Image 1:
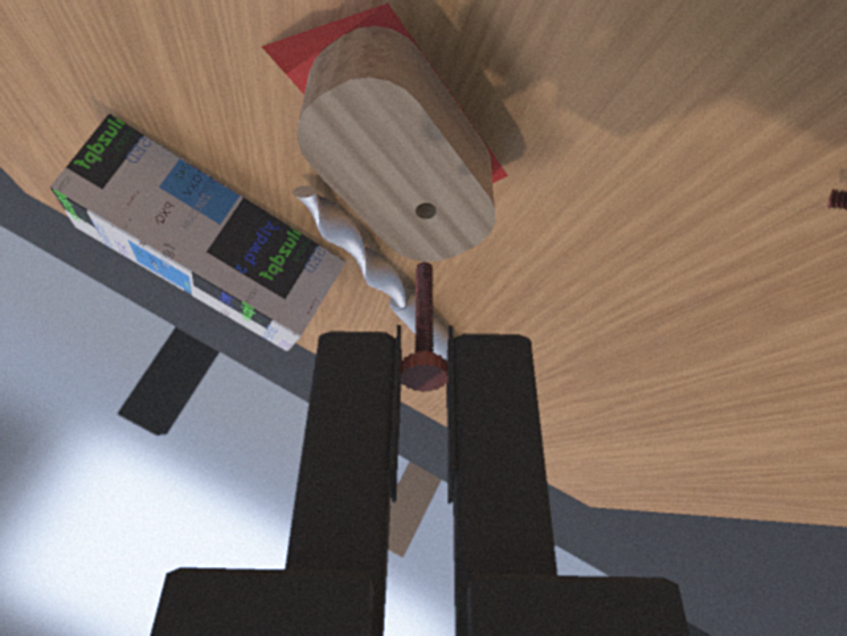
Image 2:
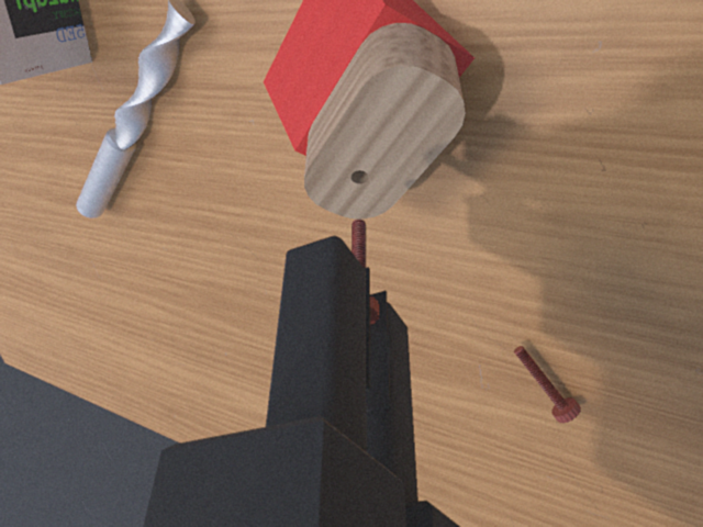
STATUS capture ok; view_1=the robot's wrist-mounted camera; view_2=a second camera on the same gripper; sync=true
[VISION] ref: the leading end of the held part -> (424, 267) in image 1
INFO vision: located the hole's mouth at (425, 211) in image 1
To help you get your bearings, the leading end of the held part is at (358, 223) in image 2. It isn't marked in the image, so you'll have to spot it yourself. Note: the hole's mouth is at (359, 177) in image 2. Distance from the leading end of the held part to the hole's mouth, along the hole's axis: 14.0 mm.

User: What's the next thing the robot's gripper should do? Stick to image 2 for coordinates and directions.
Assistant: It's lined up and straight, so slide it straight in.
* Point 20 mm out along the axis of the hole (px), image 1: (425, 293)
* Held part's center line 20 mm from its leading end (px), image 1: (424, 364)
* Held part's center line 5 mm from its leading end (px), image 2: (358, 242)
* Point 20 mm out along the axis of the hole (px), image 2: (359, 245)
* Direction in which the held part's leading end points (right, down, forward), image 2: [0.02, -0.79, 0.62]
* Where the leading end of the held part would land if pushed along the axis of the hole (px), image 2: (359, 176)
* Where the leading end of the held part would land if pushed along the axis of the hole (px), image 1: (425, 211)
